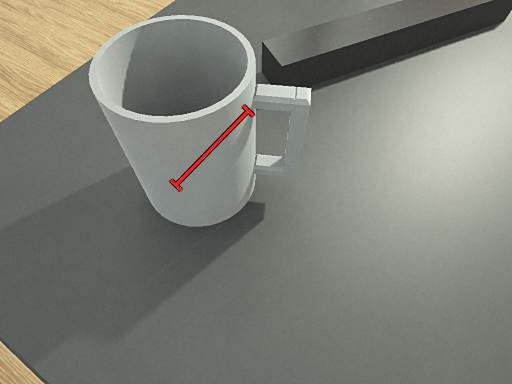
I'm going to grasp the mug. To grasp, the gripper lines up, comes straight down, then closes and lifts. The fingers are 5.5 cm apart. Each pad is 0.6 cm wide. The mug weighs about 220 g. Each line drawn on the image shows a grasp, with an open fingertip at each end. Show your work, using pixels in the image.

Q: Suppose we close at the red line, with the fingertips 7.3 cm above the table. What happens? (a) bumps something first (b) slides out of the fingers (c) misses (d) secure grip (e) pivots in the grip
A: Open fingertips: (175, 185) and (248, 110)
Way in: a finger hits the mug at (254, 70).
Answer: a
